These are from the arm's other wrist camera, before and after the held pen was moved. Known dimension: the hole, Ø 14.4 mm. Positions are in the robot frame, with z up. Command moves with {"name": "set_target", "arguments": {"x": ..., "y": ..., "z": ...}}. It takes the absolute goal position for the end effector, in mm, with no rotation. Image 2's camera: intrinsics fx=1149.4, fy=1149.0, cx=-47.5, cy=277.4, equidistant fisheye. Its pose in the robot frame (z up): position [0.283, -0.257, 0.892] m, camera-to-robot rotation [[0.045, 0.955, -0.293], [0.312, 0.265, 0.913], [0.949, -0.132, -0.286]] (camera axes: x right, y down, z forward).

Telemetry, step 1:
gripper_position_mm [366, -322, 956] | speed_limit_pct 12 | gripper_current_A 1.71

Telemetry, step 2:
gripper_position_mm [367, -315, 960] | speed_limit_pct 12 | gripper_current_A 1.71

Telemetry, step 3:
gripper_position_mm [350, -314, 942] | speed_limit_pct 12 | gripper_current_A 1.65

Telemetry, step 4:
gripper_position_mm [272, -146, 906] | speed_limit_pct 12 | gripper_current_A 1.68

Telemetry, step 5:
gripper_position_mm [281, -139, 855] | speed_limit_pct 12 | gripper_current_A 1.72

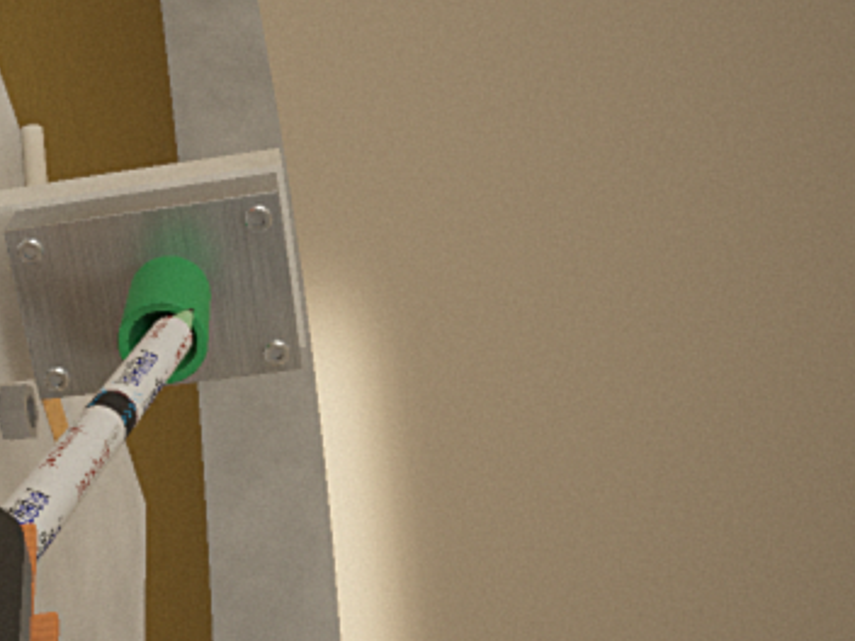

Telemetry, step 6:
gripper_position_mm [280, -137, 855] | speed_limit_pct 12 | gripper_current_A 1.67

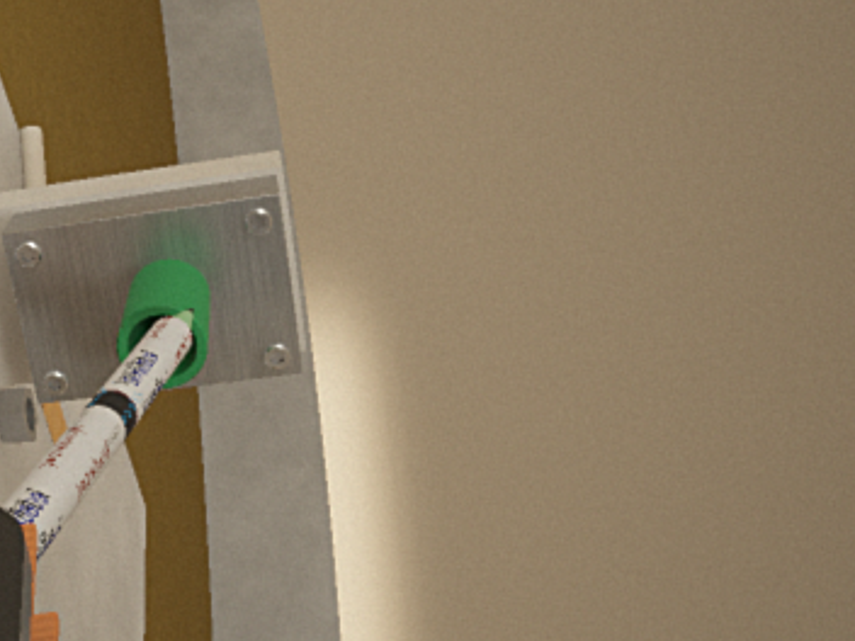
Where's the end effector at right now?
[280, -137, 855]

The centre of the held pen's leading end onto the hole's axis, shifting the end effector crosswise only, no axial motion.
{"name": "set_target", "arguments": {"x": 287, "y": -132, "z": 847}}

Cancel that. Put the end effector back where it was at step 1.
{"name": "set_target", "arguments": {"x": 366, "y": -322, "z": 956}}
